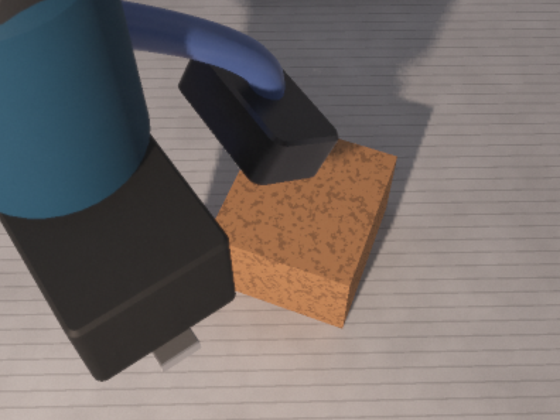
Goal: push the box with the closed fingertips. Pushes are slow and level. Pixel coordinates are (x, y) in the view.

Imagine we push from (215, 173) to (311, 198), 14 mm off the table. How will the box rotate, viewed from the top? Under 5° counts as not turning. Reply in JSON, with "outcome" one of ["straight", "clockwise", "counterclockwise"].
{"outcome": "clockwise"}
